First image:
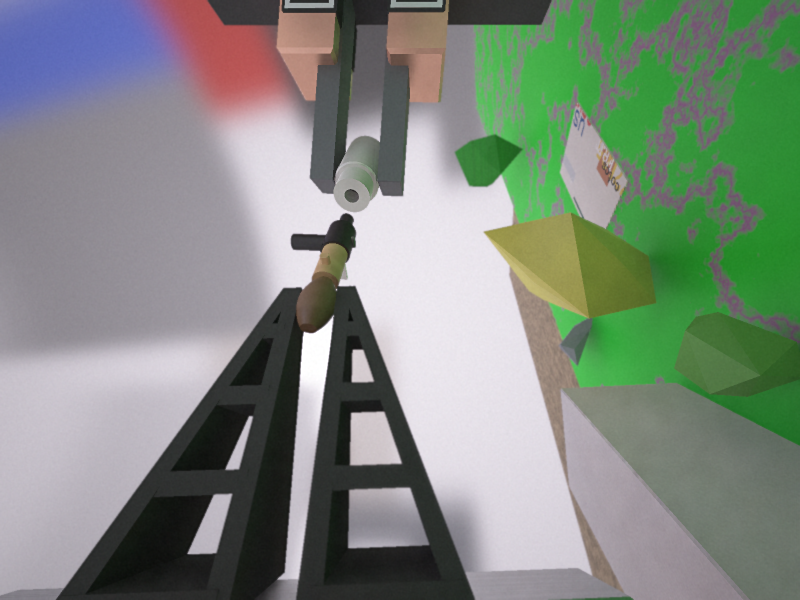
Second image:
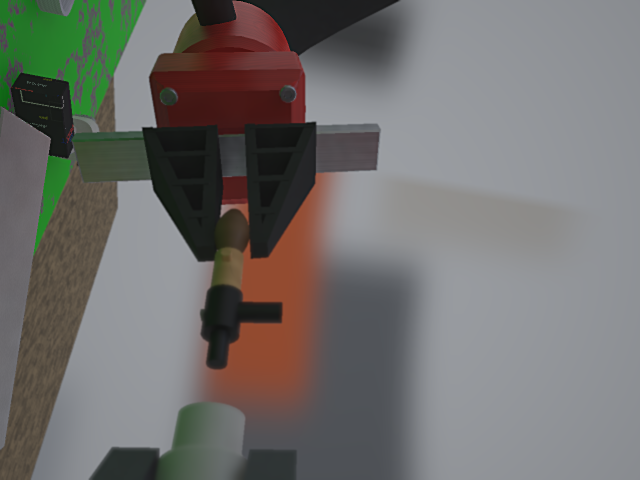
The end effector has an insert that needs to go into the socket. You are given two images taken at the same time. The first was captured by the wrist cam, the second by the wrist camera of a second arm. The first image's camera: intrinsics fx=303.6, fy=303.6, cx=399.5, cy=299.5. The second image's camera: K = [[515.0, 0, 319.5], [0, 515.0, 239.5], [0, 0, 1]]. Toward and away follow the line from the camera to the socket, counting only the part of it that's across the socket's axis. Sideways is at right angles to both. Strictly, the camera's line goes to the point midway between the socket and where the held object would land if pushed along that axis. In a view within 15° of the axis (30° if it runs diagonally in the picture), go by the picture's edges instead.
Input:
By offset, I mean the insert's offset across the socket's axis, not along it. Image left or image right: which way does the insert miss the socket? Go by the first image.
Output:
Image right
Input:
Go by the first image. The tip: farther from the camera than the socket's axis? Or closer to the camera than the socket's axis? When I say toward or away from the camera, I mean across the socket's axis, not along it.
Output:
Farther
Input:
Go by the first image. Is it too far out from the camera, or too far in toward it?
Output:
Too far out from the camera, 0.7 mm.
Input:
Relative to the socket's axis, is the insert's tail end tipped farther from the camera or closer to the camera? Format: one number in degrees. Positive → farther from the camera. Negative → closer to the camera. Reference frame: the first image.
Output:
-2
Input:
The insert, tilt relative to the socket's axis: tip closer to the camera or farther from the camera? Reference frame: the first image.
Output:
Farther
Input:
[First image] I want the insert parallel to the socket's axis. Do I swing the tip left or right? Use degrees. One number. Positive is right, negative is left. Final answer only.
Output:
1
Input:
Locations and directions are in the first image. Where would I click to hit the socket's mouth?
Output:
(351, 196)
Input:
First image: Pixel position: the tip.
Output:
(347, 218)
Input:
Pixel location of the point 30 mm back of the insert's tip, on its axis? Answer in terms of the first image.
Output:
(320, 295)
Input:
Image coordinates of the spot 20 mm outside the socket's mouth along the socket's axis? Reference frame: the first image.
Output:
(336, 235)
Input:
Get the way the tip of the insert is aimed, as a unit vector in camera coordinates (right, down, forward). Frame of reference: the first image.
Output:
[0.07, -0.73, 0.68]
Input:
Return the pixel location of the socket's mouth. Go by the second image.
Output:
(211, 417)
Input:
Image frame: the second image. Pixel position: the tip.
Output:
(216, 364)
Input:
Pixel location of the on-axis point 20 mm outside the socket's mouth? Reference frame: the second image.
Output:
(226, 317)
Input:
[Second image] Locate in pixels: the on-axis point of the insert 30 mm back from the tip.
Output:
(231, 242)
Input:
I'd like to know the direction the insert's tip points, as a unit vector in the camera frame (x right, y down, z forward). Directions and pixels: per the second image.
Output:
[0.02, 0.75, -0.67]
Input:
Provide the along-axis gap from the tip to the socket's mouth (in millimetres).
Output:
10.4 mm
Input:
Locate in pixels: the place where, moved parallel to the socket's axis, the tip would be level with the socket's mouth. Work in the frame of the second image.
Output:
(208, 419)
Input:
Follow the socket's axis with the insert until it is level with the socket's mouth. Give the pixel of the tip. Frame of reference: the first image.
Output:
(354, 199)
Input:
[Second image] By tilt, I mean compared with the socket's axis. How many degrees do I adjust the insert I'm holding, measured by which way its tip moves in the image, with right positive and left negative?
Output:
-2°
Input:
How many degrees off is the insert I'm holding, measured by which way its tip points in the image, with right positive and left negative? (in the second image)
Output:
2°
